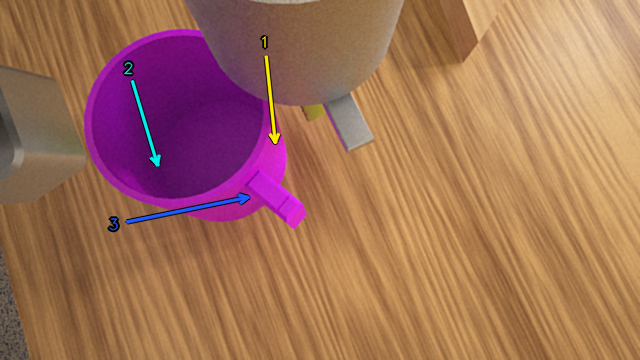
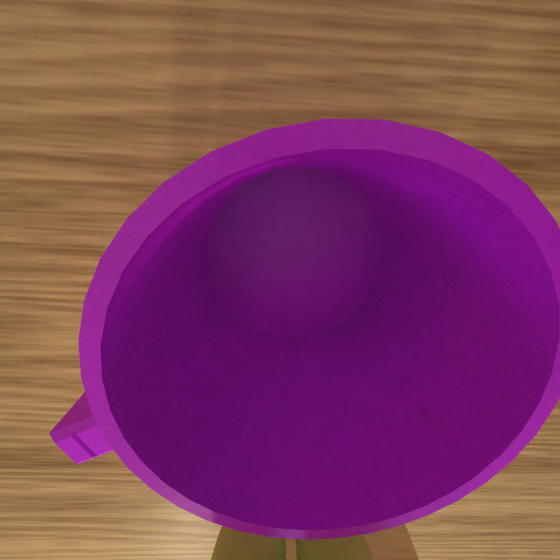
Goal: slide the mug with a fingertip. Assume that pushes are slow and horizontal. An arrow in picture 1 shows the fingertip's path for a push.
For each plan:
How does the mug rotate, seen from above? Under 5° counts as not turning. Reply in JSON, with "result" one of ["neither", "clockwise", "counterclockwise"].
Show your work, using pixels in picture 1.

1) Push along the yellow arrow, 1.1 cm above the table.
Center of mass: [215, 149]
Path: [266, 56] to [275, 142]
Looking along the push, its line passes 3.4 cm left of the center of mass.
Pushing on the left turns it clockwise.
Answer: {"result": "clockwise"}
